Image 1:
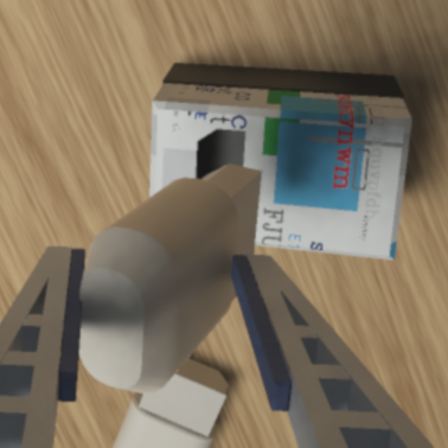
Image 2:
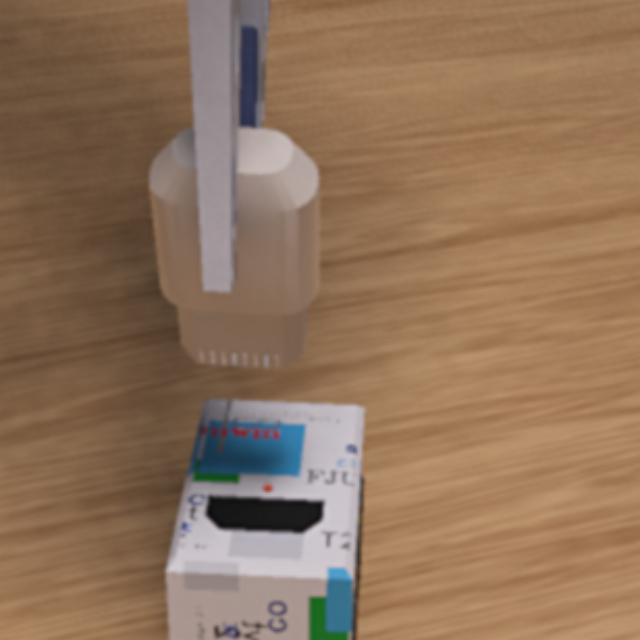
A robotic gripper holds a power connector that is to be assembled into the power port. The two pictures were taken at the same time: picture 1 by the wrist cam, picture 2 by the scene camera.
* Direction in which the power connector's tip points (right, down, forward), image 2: [-0.04, 0.62, 0.78]
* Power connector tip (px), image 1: (230, 218)
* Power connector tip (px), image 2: (243, 344)
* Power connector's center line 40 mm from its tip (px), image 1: (136, 305)
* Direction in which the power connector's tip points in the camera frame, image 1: [0.52, -0.24, 0.82]
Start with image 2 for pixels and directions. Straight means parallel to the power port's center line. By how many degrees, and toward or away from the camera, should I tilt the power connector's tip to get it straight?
17 degrees, toward the camera.
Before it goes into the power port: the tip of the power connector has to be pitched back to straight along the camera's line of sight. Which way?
Toward the lens
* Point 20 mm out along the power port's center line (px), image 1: (210, 205)
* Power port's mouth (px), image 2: (264, 514)
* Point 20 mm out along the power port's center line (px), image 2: (263, 430)
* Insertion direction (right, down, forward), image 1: [0.24, -0.27, 0.93]
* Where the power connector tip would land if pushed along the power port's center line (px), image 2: (246, 497)
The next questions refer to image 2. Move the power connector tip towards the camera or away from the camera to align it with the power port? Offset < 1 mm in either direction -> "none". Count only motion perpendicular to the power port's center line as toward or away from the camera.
Towards
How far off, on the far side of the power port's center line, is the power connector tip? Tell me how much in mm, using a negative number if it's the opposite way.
5.6
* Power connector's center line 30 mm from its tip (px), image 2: (237, 229)
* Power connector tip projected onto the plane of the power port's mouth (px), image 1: (241, 160)
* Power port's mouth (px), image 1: (219, 174)
